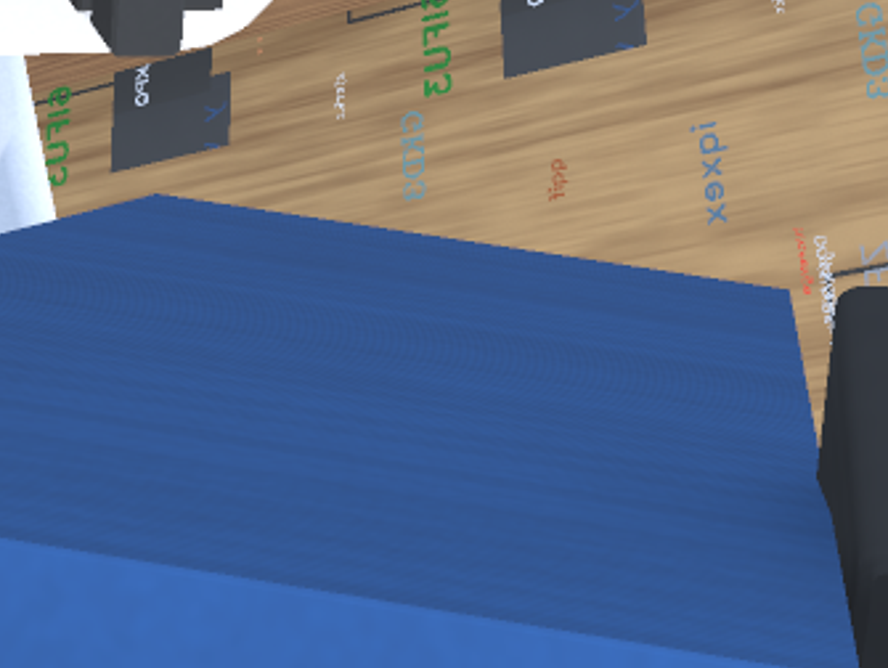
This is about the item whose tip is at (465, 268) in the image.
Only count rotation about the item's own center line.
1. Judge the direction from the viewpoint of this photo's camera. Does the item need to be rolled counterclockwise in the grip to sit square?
yes
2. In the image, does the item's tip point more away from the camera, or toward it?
away
